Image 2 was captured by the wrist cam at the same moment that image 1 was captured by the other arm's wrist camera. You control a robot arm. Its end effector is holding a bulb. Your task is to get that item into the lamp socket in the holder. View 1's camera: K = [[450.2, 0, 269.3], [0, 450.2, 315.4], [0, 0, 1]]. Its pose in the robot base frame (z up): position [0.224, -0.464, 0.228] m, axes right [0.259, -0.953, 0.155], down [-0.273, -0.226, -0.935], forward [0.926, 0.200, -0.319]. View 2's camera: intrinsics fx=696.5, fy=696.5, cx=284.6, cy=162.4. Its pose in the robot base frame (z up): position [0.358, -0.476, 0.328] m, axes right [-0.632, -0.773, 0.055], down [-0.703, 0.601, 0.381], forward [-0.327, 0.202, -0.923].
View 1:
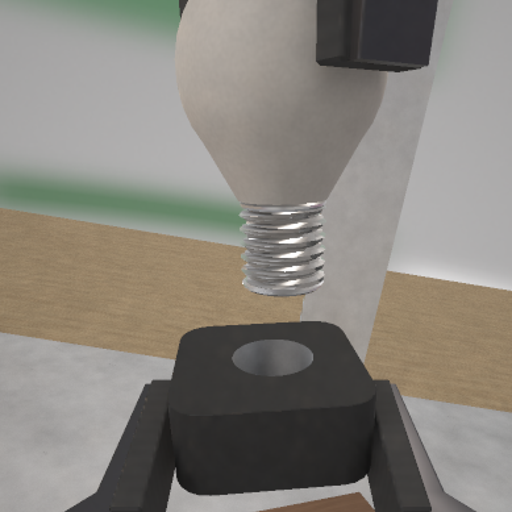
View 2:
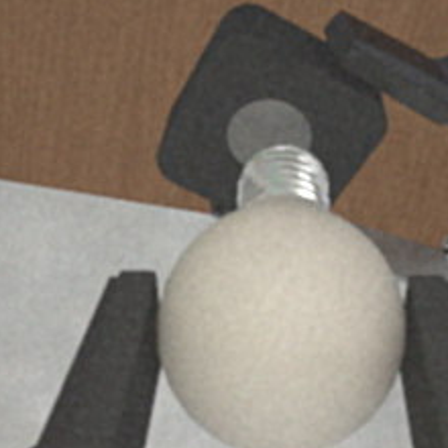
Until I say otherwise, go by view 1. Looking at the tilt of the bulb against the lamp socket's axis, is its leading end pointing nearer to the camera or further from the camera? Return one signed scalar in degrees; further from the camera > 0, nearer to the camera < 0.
0.0
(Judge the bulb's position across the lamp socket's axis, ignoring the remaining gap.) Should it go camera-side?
No.
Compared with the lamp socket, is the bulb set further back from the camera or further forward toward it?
Further forward
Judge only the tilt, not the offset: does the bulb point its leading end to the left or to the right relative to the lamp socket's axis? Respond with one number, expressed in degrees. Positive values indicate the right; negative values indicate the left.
0.0
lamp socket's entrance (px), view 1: [272, 356]
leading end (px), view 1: [283, 284]
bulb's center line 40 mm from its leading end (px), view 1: [281, 60]
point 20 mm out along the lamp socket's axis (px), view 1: [271, 269]
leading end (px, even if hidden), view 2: [283, 180]
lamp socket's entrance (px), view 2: [269, 137]
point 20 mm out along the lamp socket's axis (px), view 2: [266, 190]
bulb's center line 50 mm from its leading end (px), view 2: [280, 389]
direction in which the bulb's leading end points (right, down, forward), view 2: [0.01, -0.53, 0.85]
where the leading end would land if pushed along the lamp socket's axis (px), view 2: [284, 135]
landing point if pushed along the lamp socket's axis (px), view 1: [283, 360]
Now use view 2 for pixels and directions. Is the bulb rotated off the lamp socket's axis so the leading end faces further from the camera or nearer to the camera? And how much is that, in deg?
0.0°
